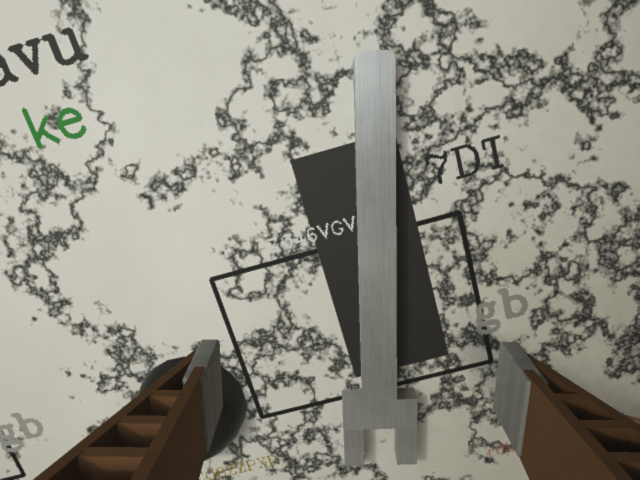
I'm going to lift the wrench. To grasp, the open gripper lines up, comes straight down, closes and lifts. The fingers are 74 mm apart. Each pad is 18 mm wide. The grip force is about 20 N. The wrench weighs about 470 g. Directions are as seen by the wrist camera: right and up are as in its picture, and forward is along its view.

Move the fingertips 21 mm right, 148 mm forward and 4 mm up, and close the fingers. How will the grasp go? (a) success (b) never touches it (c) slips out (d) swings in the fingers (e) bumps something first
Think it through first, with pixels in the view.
Open fingertips: [310, 298] and [445, 299]
Their height above the table: 8 mm
Way in: clear.
The fingers overlap it by 4 mm from their tips.
Width at the pads: 20 mm
Once gripped, the pads press on it head-on.
Weight: about 470 g
Center of mass: [377, 297], 0 mm horizontally from the middle of where it's gripped
The pads can hold that.
Answer: a

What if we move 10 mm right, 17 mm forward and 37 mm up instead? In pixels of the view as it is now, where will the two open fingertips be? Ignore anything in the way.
[266, 237] and [511, 239]
